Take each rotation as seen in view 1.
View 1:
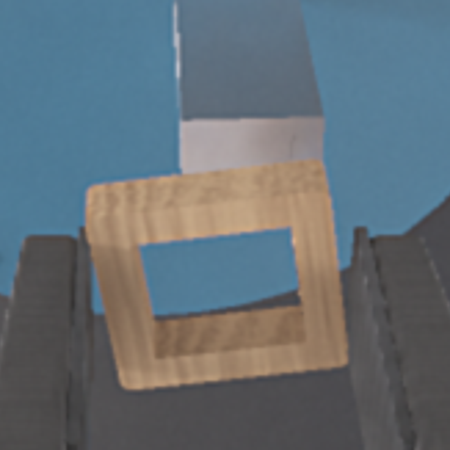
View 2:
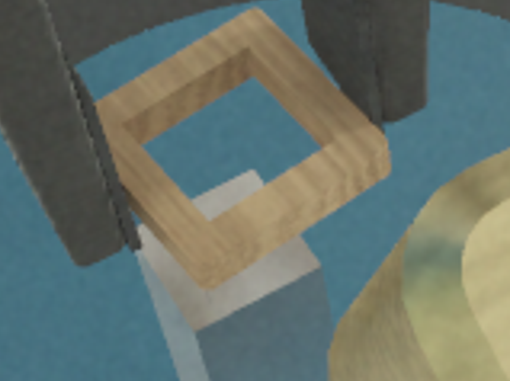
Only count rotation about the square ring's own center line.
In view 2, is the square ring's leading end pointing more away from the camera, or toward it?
Away
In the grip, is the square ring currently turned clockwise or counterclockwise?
Counterclockwise
